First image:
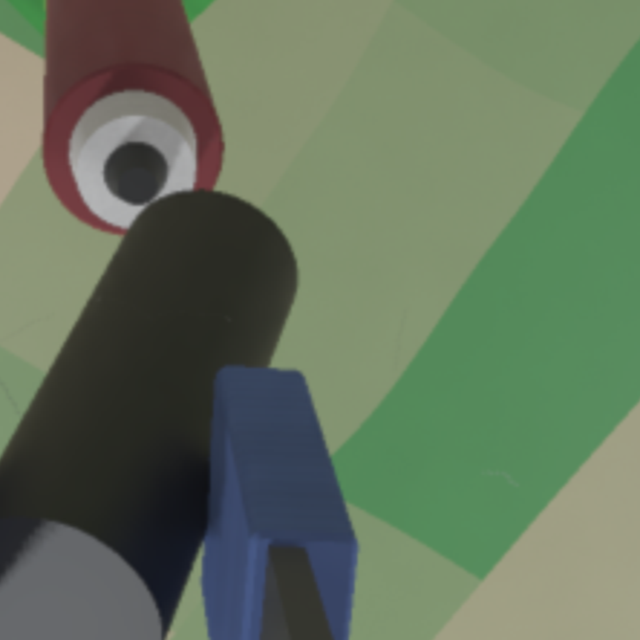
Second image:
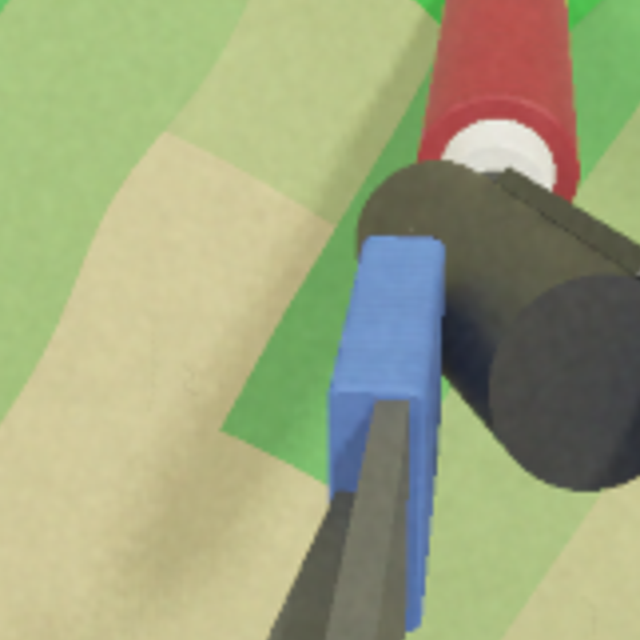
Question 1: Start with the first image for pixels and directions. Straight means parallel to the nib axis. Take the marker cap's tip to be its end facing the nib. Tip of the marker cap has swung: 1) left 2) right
2
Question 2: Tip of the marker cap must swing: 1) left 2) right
1
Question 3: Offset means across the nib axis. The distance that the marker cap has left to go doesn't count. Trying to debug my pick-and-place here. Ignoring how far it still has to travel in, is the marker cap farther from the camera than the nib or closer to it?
Farther
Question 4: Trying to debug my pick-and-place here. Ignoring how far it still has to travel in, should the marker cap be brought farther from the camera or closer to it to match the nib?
Closer
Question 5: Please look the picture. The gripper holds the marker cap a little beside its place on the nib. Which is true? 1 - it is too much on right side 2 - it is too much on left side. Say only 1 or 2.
1
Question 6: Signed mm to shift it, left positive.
6 mm
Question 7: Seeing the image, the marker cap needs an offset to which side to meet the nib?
The left
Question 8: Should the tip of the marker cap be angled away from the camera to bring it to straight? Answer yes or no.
yes
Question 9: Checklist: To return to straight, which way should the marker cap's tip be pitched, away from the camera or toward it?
The tip should be pitched 7° away from the camera.
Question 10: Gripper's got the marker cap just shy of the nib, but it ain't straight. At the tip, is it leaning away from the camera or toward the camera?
Toward
